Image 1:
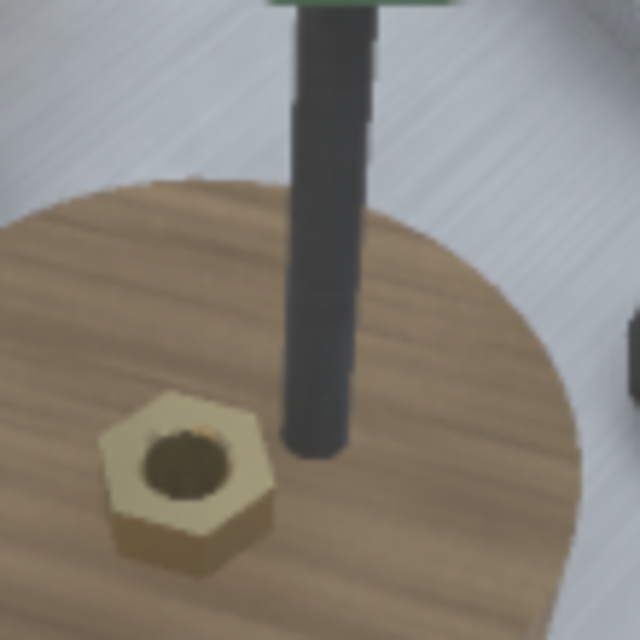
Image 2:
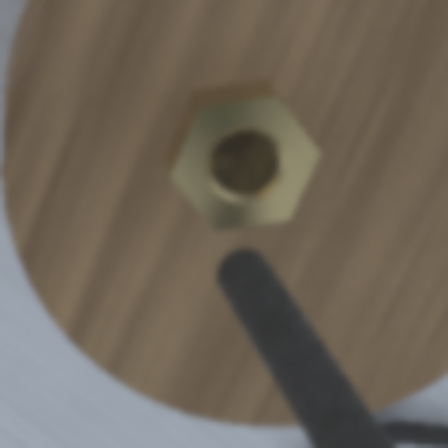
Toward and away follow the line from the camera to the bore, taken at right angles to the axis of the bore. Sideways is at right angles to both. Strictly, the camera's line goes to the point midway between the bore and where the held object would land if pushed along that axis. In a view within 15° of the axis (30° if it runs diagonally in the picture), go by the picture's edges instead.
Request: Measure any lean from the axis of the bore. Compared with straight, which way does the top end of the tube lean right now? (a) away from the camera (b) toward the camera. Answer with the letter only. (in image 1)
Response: a
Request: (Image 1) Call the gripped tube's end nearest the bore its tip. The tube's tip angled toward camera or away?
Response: toward
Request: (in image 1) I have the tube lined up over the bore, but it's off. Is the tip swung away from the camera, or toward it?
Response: Toward the camera.
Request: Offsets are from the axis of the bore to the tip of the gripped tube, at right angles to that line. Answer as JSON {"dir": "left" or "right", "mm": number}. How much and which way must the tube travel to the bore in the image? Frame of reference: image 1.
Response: {"dir": "left", "mm": 13}
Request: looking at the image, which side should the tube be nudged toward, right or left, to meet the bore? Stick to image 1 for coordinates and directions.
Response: left
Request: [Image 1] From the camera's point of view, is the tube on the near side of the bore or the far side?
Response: The far side.
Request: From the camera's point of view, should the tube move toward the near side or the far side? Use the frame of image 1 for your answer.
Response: Toward the near side.
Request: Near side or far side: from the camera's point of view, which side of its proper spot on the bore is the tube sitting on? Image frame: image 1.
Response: Far side
